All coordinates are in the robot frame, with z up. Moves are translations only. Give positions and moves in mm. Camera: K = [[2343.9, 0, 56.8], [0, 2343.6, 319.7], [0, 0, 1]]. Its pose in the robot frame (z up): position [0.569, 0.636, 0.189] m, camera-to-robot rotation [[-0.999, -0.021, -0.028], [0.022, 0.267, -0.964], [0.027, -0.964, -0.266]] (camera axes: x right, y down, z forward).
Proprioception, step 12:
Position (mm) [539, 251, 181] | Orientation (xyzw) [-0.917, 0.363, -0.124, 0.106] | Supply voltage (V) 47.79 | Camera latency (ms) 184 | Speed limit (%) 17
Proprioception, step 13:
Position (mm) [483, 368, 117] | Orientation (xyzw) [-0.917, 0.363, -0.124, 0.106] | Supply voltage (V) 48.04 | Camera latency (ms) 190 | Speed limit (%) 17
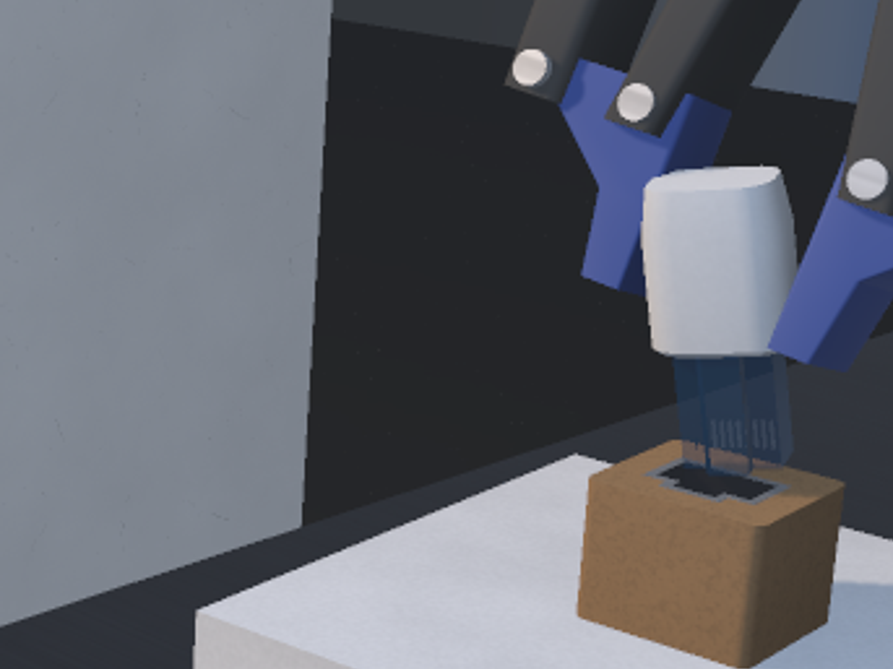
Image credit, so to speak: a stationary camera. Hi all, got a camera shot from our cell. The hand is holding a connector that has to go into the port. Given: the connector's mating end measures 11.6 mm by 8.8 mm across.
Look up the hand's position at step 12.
[539, 251, 181]

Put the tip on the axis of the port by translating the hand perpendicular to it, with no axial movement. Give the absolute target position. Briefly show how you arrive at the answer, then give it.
Now at [483, 368, 117]
Move by [3, 2, 0]
x: 483 + 3 = 486
y: 368 + 2 = 370
z: 117 + 0 = 117
Answer: [486, 370, 117]

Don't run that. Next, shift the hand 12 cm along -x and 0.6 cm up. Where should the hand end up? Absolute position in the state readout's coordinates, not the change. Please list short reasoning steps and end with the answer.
Now at [483, 368, 117]
Move by [-120, 0, 6]
x: 483 - 120 = 363
y: 368 + 0 = 368
z: 117 + 6 = 123
Answer: [363, 368, 123]
